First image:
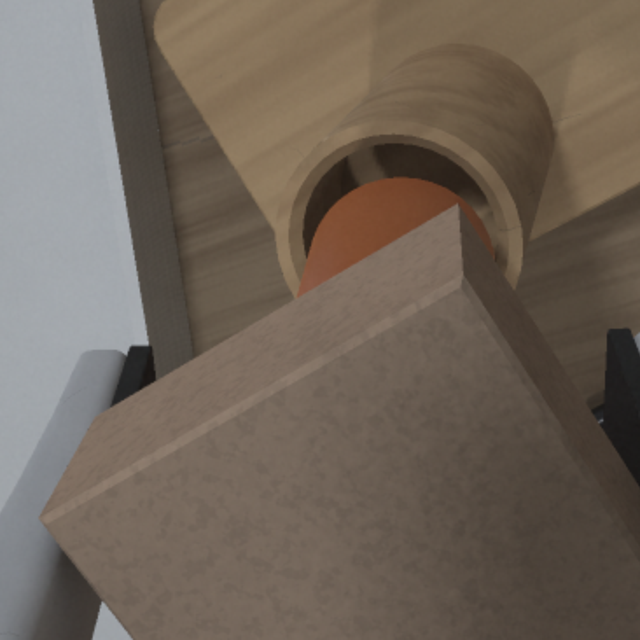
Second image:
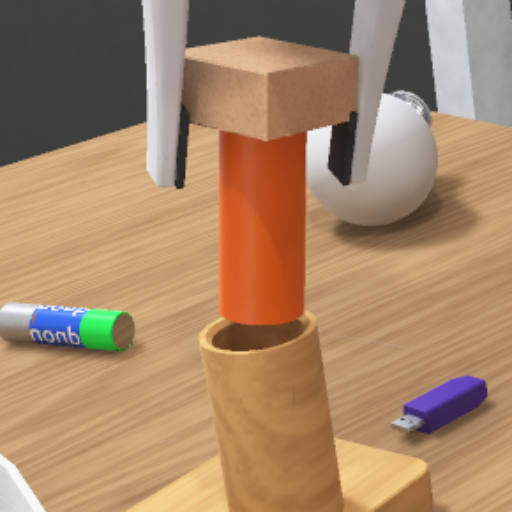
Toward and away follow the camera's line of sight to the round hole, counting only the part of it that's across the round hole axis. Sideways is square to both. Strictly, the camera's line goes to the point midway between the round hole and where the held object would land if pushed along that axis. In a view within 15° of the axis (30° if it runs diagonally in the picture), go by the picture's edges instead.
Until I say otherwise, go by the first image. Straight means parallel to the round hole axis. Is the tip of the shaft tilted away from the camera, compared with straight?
Yes

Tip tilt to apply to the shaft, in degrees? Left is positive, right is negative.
-8°

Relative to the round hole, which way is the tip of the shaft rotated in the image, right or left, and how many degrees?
Left, 8 degrees

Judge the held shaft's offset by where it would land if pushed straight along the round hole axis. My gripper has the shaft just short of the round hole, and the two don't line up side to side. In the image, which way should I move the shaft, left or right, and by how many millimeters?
Left, 1.9 mm

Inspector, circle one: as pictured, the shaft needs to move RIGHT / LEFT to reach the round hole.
Left
